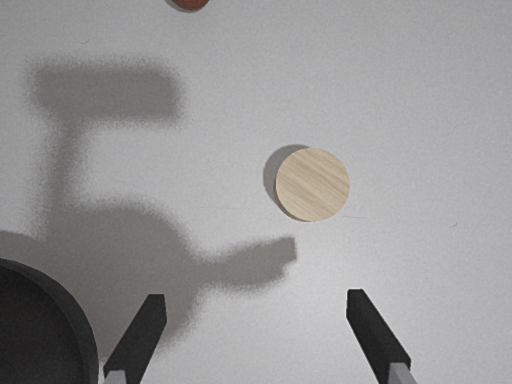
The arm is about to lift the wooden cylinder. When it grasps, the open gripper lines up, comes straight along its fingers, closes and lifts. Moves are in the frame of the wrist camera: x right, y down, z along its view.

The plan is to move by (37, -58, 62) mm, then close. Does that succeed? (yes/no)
yes
